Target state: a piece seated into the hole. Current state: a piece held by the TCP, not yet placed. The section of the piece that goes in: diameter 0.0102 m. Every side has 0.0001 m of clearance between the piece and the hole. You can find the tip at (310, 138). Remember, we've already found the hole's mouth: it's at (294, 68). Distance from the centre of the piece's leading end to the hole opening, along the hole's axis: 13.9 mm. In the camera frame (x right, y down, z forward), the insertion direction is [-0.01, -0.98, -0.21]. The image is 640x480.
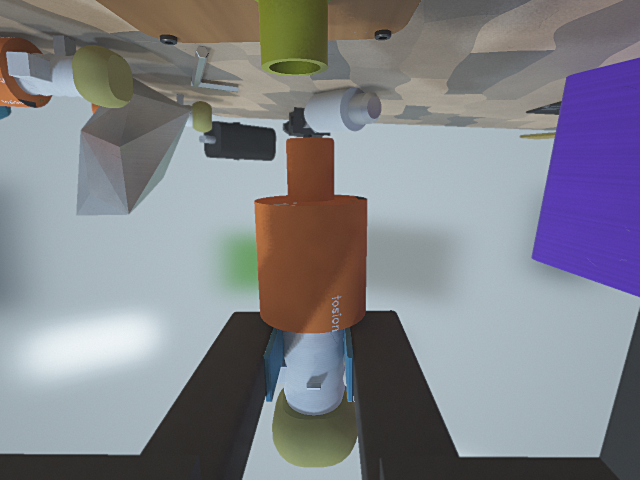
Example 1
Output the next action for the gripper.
Shift the piece 2.8 mm left. Then push it straight in.
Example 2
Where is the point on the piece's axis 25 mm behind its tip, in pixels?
(312, 253)
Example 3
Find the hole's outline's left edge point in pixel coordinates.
(269, 68)
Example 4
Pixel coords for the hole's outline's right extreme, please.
(320, 68)
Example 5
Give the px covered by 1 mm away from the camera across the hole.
1.3
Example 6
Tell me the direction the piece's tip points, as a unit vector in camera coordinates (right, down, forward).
[-0.01, -0.98, -0.21]
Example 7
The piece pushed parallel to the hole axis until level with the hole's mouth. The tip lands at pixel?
(308, 67)
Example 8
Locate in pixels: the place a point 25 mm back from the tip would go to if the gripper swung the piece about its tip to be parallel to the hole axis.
(312, 253)
